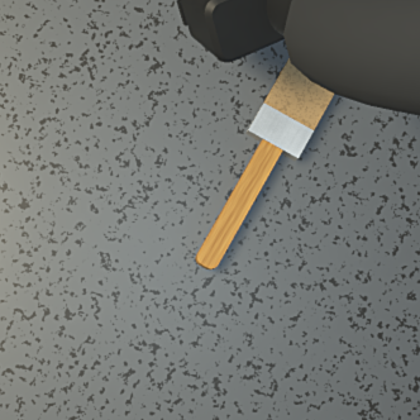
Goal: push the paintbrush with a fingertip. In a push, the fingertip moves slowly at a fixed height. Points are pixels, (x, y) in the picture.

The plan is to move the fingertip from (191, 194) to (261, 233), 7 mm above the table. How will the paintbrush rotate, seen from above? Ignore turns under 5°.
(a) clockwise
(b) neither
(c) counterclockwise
c
